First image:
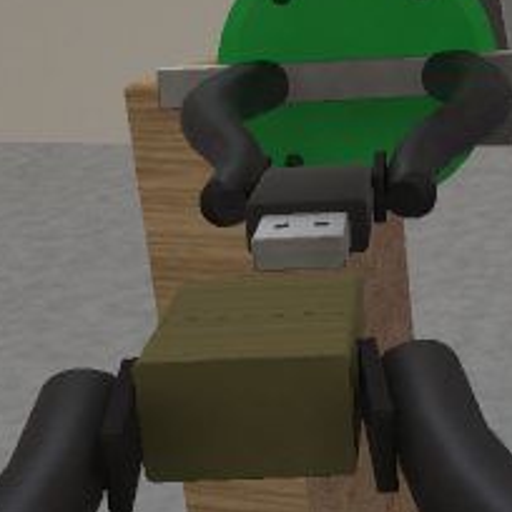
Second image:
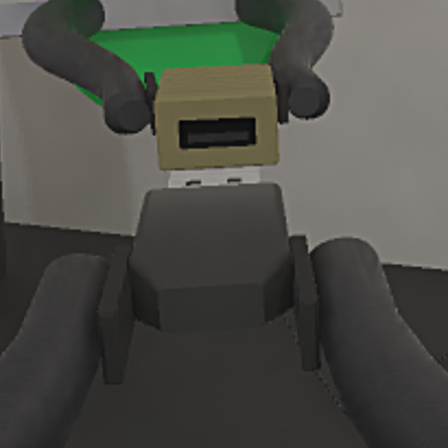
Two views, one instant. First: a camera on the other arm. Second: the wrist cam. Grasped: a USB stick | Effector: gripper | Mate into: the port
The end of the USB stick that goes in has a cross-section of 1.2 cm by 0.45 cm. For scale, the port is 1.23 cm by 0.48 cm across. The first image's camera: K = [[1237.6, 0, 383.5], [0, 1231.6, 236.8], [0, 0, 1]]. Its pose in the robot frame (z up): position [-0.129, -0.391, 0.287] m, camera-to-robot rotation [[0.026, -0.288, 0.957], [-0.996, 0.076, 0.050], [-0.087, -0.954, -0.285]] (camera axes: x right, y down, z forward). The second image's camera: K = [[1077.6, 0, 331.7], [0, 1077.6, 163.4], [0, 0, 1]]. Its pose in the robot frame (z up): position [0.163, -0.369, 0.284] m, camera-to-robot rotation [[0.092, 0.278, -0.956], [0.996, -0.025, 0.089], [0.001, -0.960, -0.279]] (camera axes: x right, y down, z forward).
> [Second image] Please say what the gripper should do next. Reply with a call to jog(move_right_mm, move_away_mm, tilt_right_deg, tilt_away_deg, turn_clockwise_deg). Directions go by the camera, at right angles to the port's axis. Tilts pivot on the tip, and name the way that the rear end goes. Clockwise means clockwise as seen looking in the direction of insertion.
jog(0.0, 0.1, 0, 0, 0)
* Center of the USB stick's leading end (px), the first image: [298, 253]
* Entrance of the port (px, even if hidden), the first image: [275, 327]
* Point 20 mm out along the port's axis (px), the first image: [293, 271]
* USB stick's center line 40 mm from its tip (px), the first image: [321, 181]
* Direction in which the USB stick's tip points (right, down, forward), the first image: [-0.03, 0.28, -0.96]
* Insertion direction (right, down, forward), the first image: [-0.03, 0.28, -0.96]
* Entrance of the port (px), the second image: [217, 133]
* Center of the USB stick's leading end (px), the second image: [215, 184]
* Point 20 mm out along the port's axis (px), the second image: [216, 169]
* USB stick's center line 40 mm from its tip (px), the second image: [211, 307]
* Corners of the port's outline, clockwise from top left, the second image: [177, 120], [255, 116], [256, 145], [179, 149]
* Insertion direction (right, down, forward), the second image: [-0.09, -0.29, 0.95]
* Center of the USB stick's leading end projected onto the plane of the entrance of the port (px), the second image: [217, 132]
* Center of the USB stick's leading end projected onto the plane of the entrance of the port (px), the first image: [275, 326]
